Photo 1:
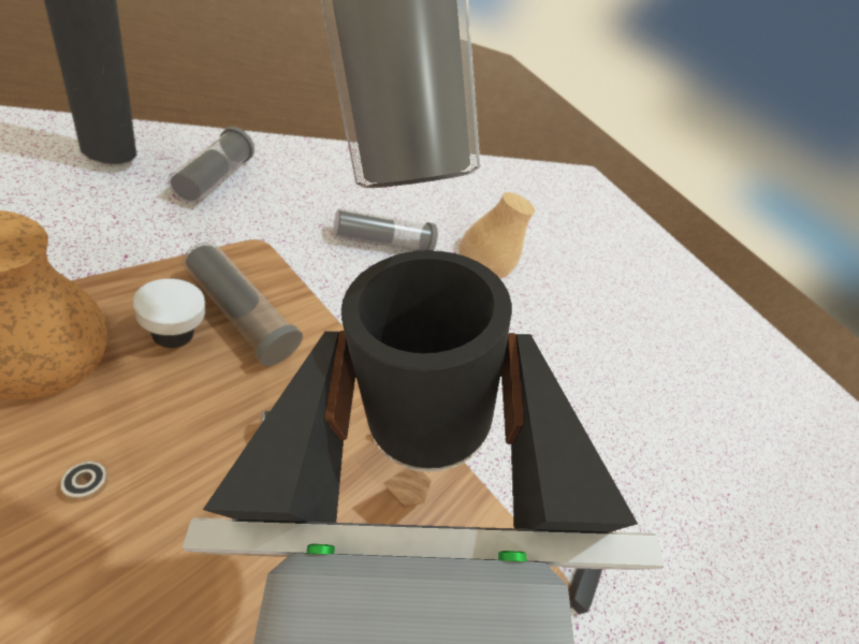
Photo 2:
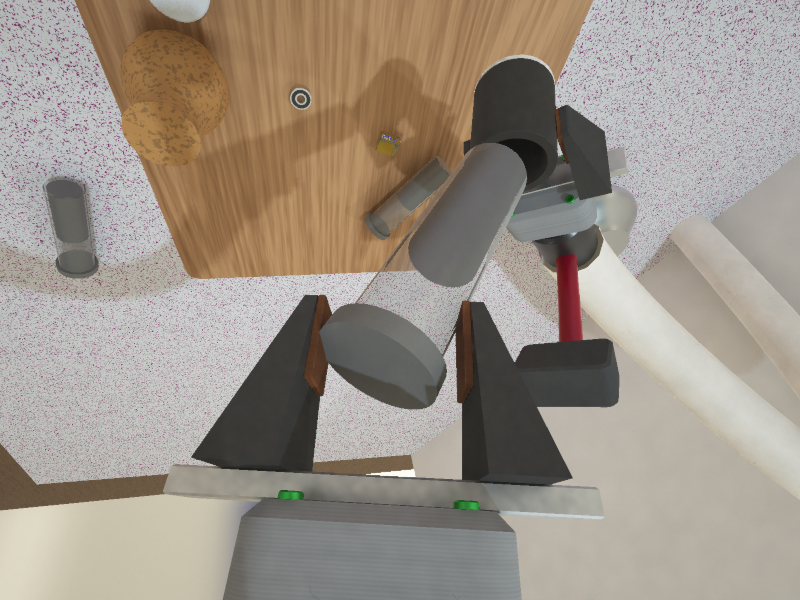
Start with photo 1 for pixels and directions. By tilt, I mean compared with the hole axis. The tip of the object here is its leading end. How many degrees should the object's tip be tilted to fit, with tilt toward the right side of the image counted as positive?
-5°
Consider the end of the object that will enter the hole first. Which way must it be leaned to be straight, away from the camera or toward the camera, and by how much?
Away from the camera, 24°
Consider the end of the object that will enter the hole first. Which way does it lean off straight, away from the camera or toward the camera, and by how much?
Toward the camera, 24°
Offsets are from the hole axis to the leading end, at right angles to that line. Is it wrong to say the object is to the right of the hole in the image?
Yes
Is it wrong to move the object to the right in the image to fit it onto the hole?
No
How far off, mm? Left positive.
0.8 mm
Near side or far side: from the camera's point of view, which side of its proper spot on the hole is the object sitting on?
Far side
